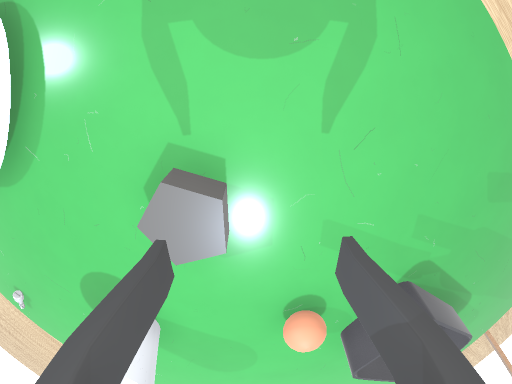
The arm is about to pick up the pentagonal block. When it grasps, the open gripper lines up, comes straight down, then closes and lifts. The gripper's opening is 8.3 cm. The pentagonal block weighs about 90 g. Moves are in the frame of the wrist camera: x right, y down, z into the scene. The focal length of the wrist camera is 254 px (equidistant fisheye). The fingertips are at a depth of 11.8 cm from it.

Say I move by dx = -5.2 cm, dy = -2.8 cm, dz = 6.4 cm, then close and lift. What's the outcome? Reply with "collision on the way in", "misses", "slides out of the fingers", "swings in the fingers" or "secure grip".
secure grip
